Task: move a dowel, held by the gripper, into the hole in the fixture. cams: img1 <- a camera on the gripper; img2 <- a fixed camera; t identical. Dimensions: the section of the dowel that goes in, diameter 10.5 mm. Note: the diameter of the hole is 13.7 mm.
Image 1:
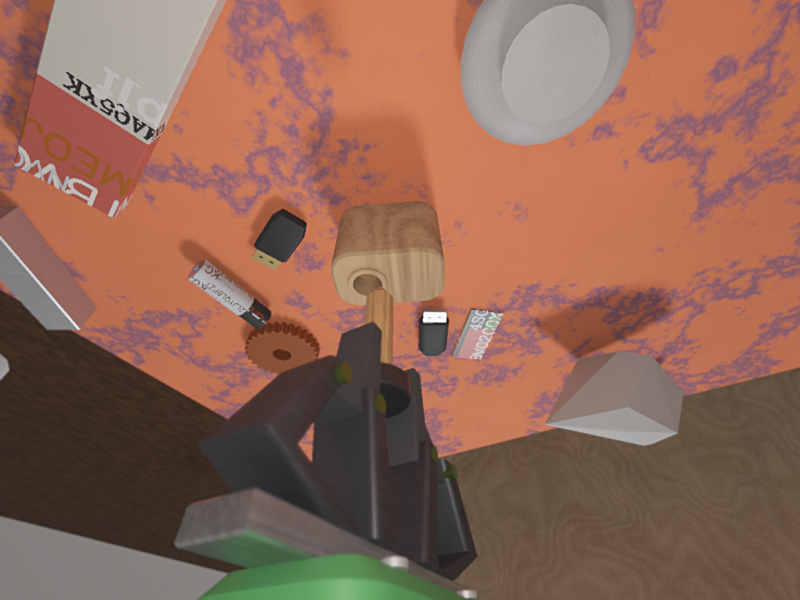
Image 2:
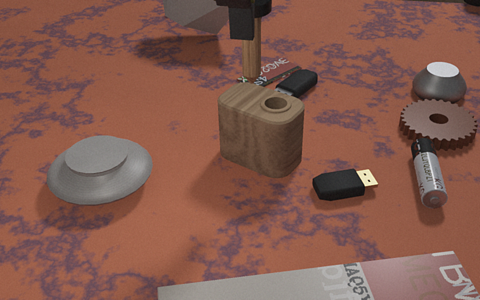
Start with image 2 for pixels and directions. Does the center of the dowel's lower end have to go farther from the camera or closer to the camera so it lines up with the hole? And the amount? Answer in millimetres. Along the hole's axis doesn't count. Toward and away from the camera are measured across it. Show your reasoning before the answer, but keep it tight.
Image 2: tip at (251, 82), hole at (275, 103)
Image 1: tip at (380, 288), hole at (367, 285)
Let g be the gap along the axis, d the offset away from image 2's camera, and s the offset to the right in image 2
s ≈ -14.1 mm
In image 2 it looks 11.4 mm out along the axis: 0.84 g + 0.54 d + 0.01 s = 11.4
In image 1 it looks 5.2 mm across the axis (right is positive): 0.7 d - 0.72 s = 5.2
Solving: g = 18.3 mm, d = -7.1 mm
Answer: 7.1 mm farther
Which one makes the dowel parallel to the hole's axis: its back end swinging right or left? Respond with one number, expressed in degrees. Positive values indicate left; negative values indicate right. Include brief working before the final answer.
Tip at (251, 82)
20 mm back along its center line: (251, 50)
If it were straight, that would be at (251, 50)
The difference has a component of 0.0 px left
At about 1.82 px/mm, that's 0.0 / 1.82 = 0.0 mm
Its back end leans asin(0.0 / 20) = 0° that way
Answer: 0
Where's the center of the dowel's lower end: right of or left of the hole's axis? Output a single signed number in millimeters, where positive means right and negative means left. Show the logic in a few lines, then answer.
Tip at (251, 82), hole at (275, 103)
Gap along the axis ≈ 18.3 mm
Pushed straight in, it lands at (251, 109)
Its miss has a component of 23.9 px left
Scale that way ≈ 1.69 px/mm
Offset = 23.9 / 1.69 = 14.1 mm
Answer: -14.1
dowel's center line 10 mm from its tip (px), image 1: (379, 306)
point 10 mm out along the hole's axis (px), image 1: (366, 300)
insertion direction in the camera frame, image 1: [-0.01, -0.68, 0.73]
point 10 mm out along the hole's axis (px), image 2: (276, 88)
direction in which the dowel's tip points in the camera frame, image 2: [0.02, 0.80, 0.60]
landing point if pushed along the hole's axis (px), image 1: (381, 260)
